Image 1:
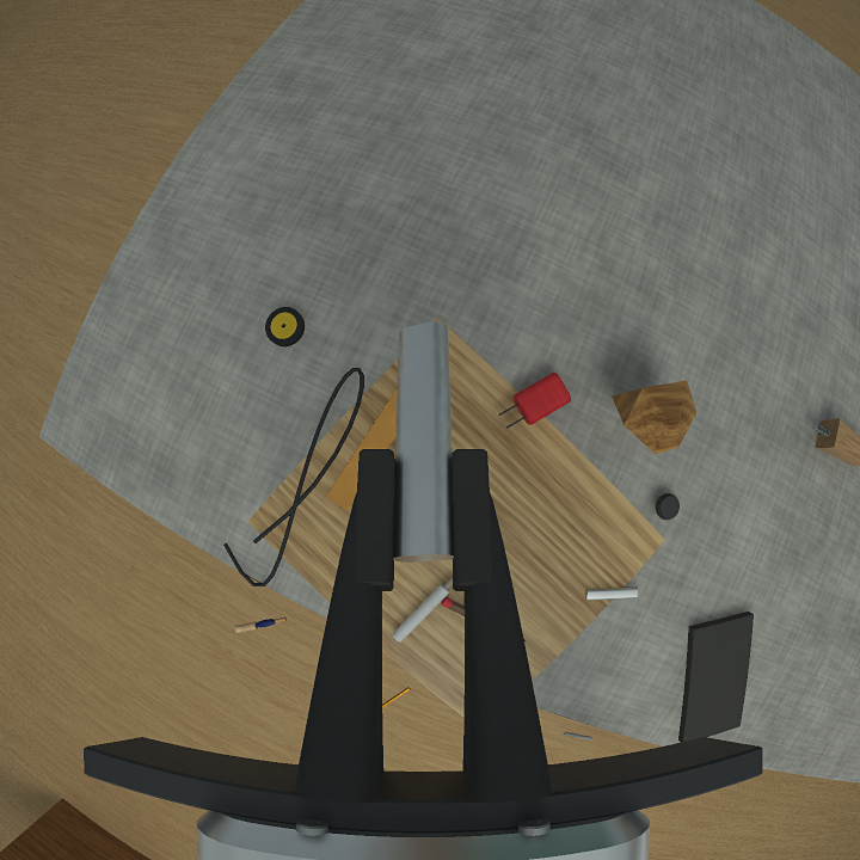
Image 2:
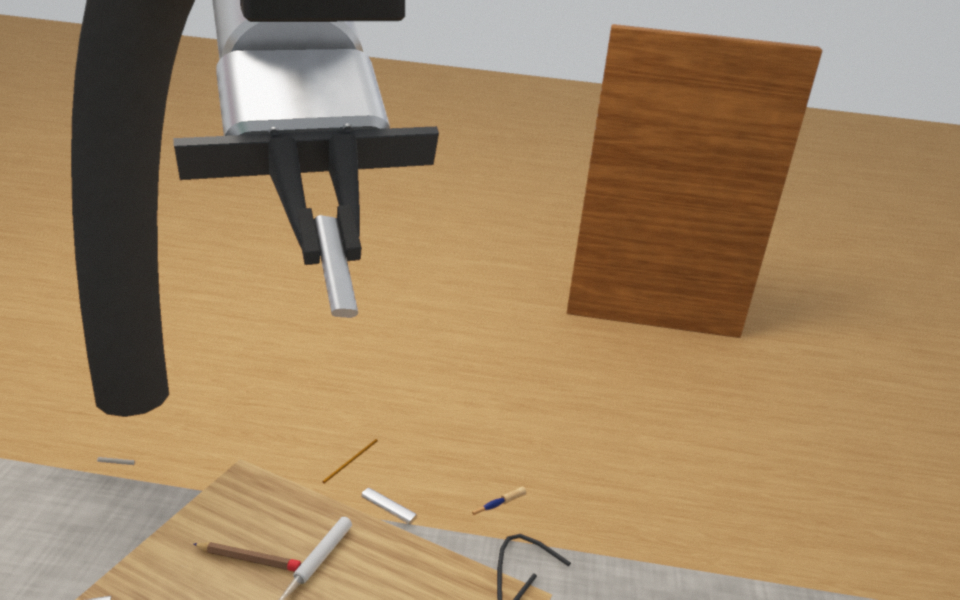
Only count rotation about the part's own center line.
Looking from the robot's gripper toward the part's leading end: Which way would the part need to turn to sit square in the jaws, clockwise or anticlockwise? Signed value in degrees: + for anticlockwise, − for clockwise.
-18
